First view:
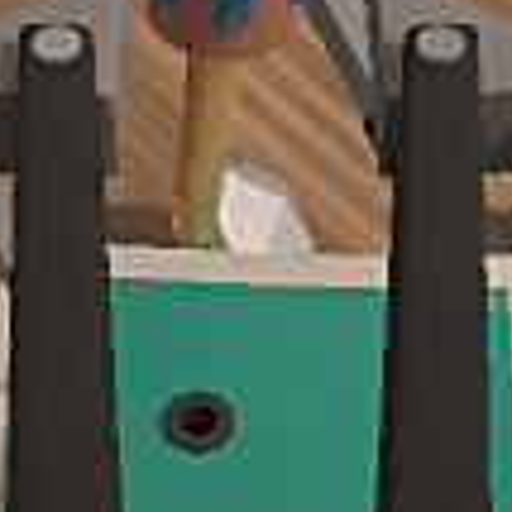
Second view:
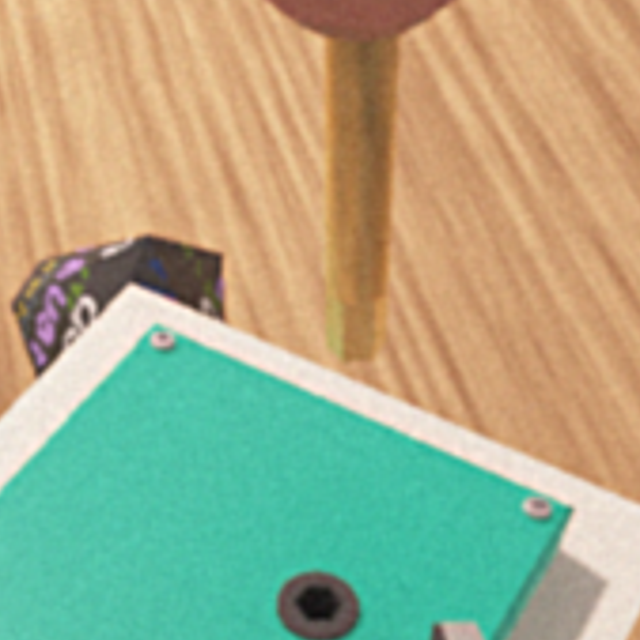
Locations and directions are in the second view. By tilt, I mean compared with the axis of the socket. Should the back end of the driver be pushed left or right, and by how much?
Right, 6°
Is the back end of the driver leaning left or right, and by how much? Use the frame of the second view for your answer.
Left, 6°
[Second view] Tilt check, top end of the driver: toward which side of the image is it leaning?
Left
